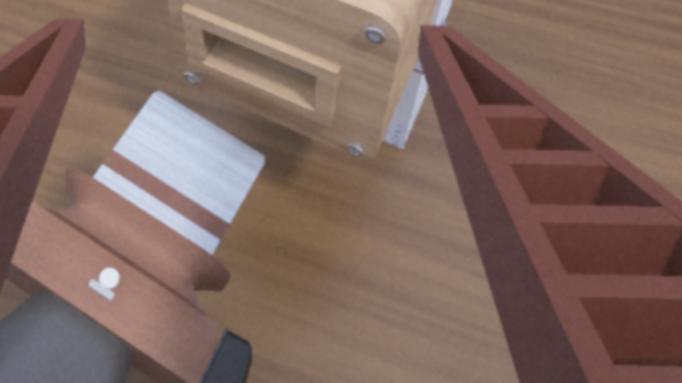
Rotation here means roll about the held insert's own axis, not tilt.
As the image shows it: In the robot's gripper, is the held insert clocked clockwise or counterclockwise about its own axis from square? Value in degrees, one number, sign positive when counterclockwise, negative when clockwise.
-14
